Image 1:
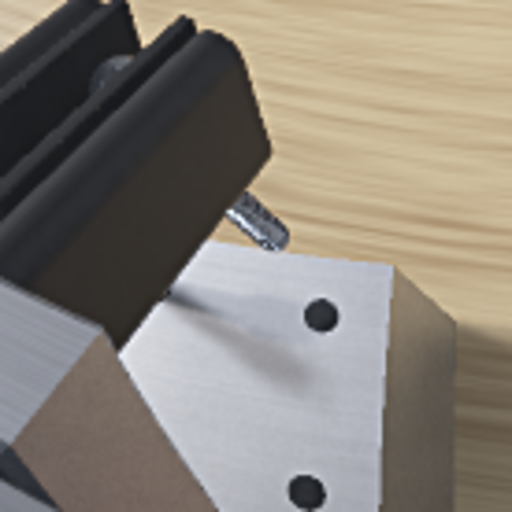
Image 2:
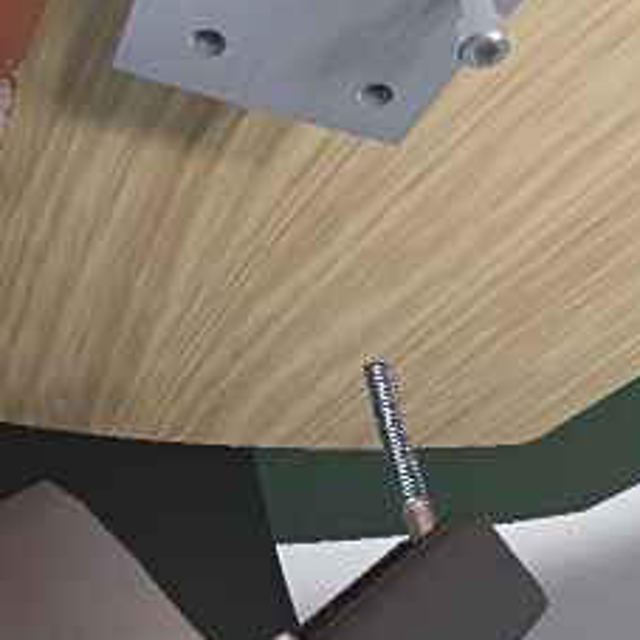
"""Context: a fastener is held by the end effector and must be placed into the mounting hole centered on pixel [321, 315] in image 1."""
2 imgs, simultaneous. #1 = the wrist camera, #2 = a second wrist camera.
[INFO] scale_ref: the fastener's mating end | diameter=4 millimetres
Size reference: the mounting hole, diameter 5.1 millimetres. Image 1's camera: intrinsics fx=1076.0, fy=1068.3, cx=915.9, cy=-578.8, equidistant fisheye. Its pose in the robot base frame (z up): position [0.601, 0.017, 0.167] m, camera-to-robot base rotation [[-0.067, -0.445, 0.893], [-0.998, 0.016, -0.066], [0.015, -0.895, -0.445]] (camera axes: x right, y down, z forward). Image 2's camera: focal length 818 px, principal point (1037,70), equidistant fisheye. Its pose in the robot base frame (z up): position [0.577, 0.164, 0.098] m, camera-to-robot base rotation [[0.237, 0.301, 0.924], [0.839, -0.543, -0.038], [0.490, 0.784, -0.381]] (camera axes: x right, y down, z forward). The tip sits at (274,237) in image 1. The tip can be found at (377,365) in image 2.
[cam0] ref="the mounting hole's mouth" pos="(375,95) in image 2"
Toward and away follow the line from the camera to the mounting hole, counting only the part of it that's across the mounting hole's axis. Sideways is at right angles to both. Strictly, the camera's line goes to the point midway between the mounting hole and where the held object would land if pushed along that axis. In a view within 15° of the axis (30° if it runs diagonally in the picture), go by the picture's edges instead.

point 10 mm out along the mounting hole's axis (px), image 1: (288,291)
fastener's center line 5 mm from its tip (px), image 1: (253,218)
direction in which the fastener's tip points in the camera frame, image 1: [-0.01, 0.90, 0.45]
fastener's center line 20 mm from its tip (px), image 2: (421,527)
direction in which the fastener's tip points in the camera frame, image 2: [-0.49, -0.78, 0.38]
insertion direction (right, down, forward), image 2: [-0.49, -0.78, 0.38]
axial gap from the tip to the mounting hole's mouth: 33.4 mm
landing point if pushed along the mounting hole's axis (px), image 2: (343,132)
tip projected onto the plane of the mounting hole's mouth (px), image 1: (387,329)
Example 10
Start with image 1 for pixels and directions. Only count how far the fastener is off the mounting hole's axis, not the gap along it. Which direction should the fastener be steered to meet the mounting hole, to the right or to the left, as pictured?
It should be steered to the left.
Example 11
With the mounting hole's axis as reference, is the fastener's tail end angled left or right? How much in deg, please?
0°
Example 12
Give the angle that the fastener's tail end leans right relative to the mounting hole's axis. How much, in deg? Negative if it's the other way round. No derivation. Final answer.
0
